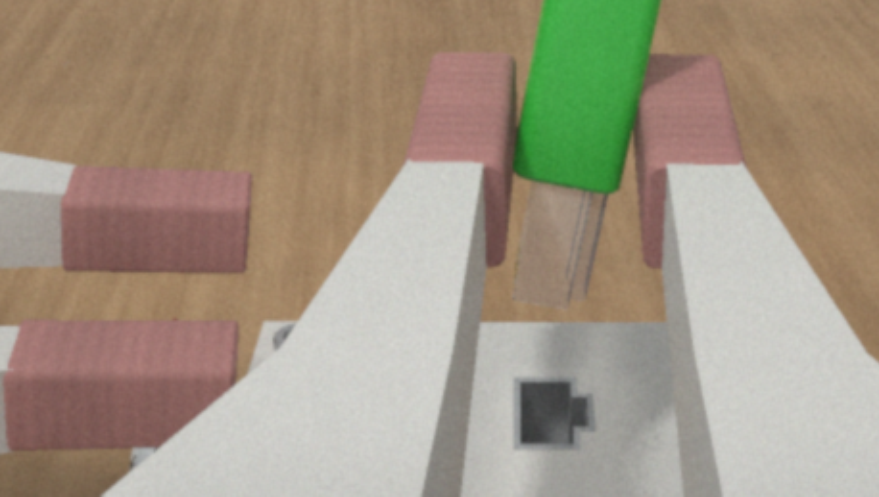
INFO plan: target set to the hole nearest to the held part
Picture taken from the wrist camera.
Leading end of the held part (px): (540, 286)
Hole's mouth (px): (546, 412)
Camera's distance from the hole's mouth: 16.9 cm
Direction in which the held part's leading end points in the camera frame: [-0.20, 0.96, 0.18]
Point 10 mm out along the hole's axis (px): (548, 354)
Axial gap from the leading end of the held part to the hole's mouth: 27.0 mm
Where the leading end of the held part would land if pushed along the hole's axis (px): (535, 454)
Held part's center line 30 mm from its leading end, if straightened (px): (546, 65)
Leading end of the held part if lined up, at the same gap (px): (551, 249)

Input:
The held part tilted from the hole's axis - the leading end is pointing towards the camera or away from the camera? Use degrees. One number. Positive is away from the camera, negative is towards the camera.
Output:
-14

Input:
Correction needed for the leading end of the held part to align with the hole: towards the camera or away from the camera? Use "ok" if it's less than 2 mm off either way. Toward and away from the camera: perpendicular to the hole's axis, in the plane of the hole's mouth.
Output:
Away

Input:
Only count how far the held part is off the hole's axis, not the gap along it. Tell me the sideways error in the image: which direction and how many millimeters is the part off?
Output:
Left, 1.3 mm

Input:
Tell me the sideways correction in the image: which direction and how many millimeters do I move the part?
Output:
Right, 1.3 mm

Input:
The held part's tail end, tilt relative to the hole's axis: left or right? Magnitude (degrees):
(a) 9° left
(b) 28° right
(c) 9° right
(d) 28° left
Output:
c

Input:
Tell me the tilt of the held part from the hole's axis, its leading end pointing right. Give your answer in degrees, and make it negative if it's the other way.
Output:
-9
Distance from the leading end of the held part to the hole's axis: 8.0 mm
